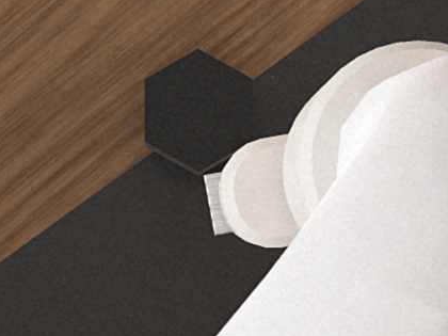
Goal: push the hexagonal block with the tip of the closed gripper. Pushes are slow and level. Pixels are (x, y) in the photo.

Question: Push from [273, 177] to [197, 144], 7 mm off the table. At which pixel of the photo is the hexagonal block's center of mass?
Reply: [197, 114]

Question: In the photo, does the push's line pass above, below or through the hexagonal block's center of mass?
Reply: Below it

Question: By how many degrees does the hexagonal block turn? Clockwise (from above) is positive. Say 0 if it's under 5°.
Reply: 27
